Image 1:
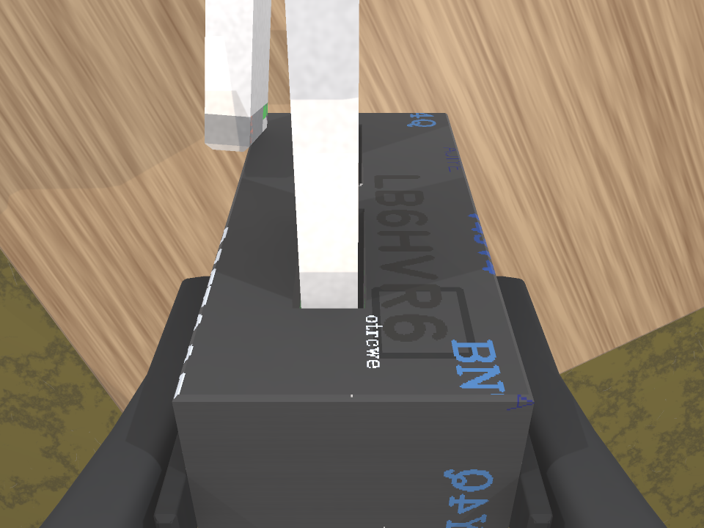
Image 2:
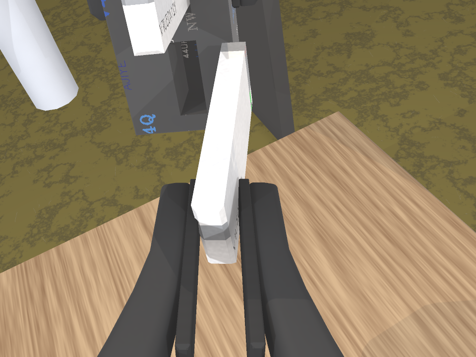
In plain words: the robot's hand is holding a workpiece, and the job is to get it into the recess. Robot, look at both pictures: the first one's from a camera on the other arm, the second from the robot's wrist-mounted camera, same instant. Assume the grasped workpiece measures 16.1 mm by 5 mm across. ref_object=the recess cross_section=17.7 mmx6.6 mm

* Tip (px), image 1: [238, 140]
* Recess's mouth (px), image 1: [336, 151]
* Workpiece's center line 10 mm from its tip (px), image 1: [240, 55]
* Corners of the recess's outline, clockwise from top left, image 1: [313, 124], [362, 124], [363, 183], [306, 183]
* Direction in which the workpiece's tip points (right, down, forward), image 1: [-0.08, 0.94, 0.32]
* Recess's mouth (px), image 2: [187, 79]
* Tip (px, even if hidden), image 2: [238, 72]
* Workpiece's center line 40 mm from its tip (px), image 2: [218, 217]
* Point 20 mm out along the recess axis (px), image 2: [174, 118]
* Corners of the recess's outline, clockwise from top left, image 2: [166, 43], [195, 40], [207, 113], [180, 115]
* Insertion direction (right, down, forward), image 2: [0.04, -0.56, 0.83]
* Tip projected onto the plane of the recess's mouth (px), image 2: [238, 68]
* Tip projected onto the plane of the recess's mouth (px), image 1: [240, 156]
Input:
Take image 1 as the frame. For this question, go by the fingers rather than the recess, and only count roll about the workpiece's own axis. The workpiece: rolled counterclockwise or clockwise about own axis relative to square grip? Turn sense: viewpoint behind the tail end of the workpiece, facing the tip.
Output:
Counterclockwise
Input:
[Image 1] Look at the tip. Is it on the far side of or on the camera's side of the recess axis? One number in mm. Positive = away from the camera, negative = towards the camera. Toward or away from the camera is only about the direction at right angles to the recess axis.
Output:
0
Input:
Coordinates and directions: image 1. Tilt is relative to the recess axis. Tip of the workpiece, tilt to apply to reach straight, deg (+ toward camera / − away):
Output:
-14°
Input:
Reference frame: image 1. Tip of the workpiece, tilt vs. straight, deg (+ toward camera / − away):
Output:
14°
